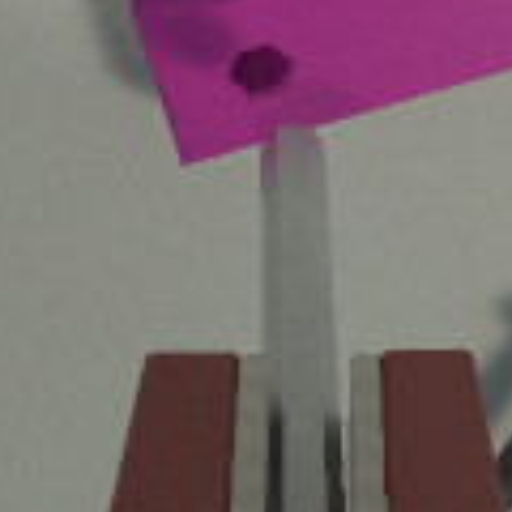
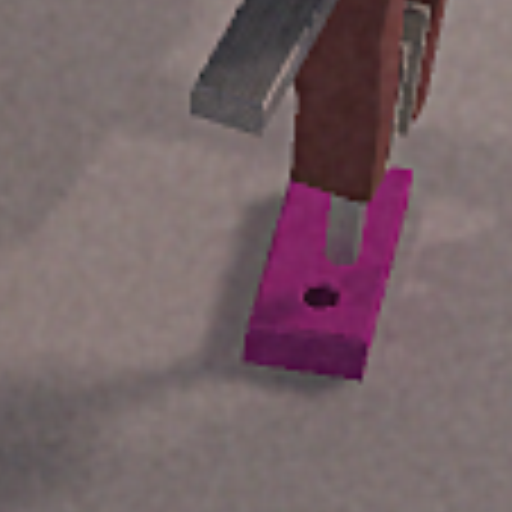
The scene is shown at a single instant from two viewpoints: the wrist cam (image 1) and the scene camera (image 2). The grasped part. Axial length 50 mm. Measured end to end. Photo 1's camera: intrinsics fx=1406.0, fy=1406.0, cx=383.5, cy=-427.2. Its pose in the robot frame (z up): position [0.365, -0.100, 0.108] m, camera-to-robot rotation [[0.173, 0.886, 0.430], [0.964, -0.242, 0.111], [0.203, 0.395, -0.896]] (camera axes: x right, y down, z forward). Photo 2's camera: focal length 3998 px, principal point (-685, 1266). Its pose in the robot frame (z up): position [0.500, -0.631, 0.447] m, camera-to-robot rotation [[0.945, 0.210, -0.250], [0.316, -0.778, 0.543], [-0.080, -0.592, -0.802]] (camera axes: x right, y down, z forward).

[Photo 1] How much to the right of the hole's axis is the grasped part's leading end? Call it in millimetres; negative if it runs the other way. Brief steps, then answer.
Tip at (292, 142), hole at (259, 73)
Gap along the axis ≈ 6.9 mm
Pushed straight in, it lands at (282, 86)
Its miss has a component of 20.0 px right
Scale that way ≈ 10.91 px/mm
Offset = 20.0 / 10.91 = 1.8 mm
Answer: 1.8
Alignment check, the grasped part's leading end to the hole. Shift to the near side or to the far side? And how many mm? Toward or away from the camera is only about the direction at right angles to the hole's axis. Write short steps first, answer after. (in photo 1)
Photo 1: tip at (292, 142), hole at (259, 73)
Photo 2: tip at (341, 255), hole at (320, 294)
Let g be the gap along the axis, d the offset away from photo 1's camera, and s the offset to the right in photo 1
s ≈ 1.8 mm
In photo 1 it looks 6.3 mm out along the axis: 0.69 g + 0.73 d - 0.01 s = 6.3
In photo 2 it looks 2.4 mm across the axis (right is positive): 0.99 d + 0.15 s = 2.4
Solving: g = 6.9 mm, d = 2.2 mm
Answer: 2.2 mm to the near side
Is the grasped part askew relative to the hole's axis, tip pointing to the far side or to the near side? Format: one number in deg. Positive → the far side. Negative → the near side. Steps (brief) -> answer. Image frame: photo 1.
If it were straight, the grasped part would be seen about 46° from end-on
It's seen about 46° from end-on
Its tail end leans 46 - 46 = 0°
Answer: 0
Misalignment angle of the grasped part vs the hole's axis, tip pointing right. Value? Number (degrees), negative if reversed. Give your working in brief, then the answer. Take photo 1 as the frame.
Tip at (292, 142)
30 mm back along its center line: (303, 480)
If it were straight, that would be at (355, 469)
The difference has a component of 53.1 px left
At about 14.61 px/mm, that's 53.1 / 14.61 = 3.6 mm
Its tail end leans asin(3.6 / 30) = 7° that way, so its tip points right
Answer: 7
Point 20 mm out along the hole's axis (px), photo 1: (290, 253)
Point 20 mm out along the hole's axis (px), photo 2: (335, 194)
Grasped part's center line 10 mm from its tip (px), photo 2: (347, 210)
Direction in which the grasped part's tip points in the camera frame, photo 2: [0.13, 0.50, 0.86]
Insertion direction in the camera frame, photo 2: [0.08, 0.59, 0.80]
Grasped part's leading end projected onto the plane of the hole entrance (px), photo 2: (336, 290)
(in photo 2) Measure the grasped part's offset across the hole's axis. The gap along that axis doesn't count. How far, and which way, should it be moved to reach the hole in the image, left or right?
2.4 mm left
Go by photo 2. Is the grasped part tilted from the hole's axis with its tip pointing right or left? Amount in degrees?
1° right
